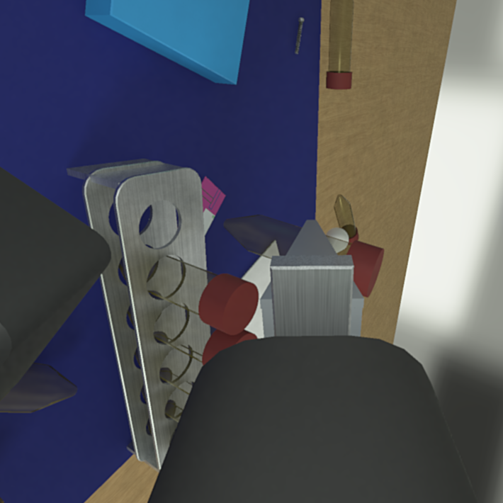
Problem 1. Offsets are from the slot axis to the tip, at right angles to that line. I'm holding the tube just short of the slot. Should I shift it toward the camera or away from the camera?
I should shift it toward the camera.
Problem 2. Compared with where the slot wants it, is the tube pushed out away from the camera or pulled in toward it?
Pushed out
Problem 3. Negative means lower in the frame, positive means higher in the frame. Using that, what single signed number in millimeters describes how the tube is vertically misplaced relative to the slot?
+10.8 mm
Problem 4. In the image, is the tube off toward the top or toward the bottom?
Top
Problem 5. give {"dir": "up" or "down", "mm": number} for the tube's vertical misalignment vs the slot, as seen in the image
{"dir": "up", "mm": 10.8}
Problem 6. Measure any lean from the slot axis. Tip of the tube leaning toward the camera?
Yes
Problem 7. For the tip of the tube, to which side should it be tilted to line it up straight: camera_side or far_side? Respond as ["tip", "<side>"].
["tip", "far_side"]
